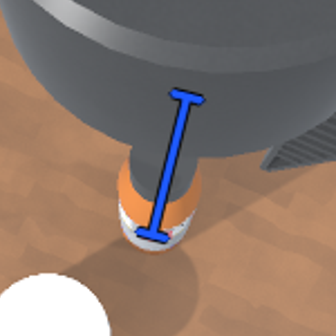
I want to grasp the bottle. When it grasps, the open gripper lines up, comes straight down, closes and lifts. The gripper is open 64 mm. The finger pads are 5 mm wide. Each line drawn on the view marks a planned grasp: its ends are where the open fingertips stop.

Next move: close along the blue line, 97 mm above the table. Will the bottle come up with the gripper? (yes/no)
yes
